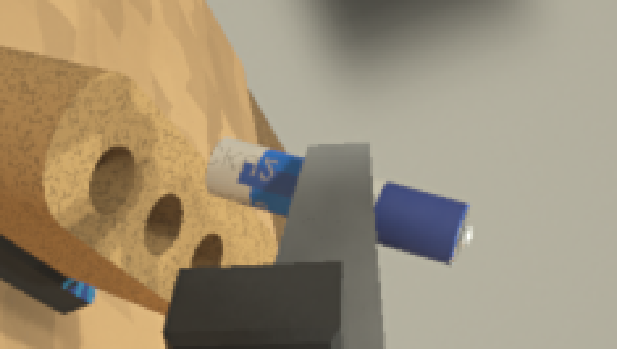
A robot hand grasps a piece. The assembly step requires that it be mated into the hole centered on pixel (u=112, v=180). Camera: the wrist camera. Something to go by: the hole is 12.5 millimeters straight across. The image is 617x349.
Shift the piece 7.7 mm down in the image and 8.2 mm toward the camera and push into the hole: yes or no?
No. Tilt the piece's back end 9 degrees toward the camera, pivoting on its tip. Then make that move, and push it straight in.
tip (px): [217, 165]
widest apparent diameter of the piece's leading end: 58 px
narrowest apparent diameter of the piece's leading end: 21 px
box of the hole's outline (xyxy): [89, 145, 135, 214]
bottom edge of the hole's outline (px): [102, 214]
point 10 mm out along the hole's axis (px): [157, 194]
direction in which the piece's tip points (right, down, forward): [-0.94, -0.27, 0.22]
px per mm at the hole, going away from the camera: 3.4
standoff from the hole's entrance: 14.9 mm
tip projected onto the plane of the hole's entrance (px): [151, 146]
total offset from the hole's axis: 11.2 mm
